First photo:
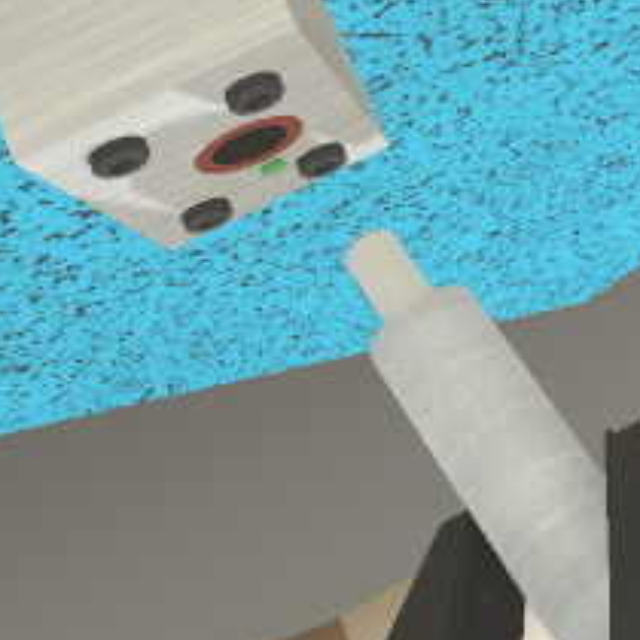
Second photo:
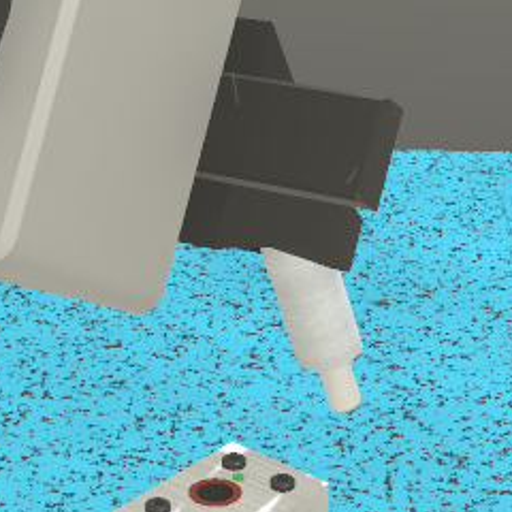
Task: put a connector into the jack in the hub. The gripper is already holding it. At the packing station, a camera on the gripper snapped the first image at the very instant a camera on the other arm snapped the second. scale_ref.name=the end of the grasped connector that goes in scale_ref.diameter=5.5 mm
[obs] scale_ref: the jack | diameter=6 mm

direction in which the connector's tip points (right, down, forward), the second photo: [0.32, 0.84, 0.44]
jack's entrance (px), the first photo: [249, 145]
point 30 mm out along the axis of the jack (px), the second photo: [213, 323]
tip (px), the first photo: [366, 243]
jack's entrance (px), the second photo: [215, 492]
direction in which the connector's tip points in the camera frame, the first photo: [-0.56, -0.67, 0.49]
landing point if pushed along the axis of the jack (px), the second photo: [346, 409]
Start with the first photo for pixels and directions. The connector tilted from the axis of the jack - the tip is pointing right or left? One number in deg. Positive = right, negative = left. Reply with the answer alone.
-9
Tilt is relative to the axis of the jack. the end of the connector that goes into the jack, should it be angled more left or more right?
right
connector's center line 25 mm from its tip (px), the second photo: [307, 283]
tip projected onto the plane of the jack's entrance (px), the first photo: [363, 236]
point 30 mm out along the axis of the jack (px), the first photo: [406, 518]
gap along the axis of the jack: 0.7 mm
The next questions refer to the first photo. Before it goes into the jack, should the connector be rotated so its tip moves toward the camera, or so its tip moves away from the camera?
It should be rotated so its tip moves toward the camera.
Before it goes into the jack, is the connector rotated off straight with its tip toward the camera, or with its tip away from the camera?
It's rotated with its tip away from the camera.
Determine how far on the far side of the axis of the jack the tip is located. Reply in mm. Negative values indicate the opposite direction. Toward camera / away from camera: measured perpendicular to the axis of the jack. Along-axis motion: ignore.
+34.9
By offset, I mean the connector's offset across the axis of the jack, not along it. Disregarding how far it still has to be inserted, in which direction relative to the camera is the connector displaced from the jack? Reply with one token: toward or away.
away
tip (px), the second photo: [346, 406]
